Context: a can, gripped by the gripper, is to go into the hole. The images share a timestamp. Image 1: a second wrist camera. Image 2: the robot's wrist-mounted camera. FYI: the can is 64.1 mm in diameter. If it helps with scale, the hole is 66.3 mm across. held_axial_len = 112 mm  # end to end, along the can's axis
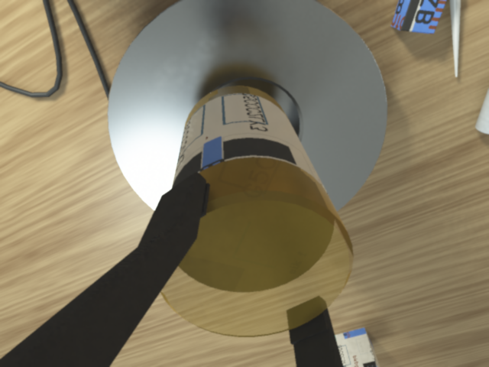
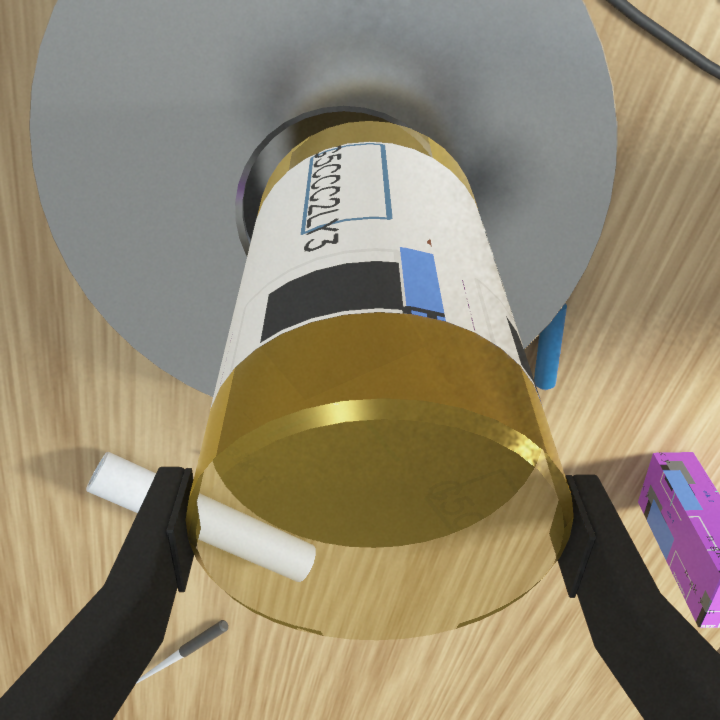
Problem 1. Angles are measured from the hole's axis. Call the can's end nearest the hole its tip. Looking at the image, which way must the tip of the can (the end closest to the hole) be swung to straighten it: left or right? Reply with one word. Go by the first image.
right

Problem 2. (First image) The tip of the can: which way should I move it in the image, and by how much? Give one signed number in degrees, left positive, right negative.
-3.8°

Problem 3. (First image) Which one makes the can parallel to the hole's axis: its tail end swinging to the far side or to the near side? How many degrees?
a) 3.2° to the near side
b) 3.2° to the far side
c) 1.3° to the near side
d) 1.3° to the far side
b

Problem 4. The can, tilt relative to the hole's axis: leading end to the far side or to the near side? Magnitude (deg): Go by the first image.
3.2° to the far side

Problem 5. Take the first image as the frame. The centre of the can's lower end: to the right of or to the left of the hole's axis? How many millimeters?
7.5 mm left

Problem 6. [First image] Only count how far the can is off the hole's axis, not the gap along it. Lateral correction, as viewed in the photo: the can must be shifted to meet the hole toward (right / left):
Right

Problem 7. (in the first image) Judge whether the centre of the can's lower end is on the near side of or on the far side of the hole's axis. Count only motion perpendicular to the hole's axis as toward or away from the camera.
Near side

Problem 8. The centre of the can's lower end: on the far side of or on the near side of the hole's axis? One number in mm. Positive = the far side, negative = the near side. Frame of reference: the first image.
-2.8
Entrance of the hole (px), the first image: [249, 131]
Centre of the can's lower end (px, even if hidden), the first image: [237, 138]
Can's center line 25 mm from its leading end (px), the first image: [239, 156]
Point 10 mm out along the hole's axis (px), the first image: [249, 138]
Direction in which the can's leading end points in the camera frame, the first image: [-0.07, -0.51, 0.85]
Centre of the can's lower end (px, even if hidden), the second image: [367, 226]
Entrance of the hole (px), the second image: [345, 220]
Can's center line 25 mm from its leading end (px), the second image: [369, 270]
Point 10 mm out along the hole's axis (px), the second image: [344, 232]
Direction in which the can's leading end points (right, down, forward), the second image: [-0.01, -0.63, 0.77]
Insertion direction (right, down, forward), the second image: [-0.01, -0.56, 0.83]
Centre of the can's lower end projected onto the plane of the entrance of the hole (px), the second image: [366, 207]
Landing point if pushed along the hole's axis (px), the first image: [237, 127]

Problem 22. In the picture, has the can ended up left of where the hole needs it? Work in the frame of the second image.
No

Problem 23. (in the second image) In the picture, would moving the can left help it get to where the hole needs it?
Yes
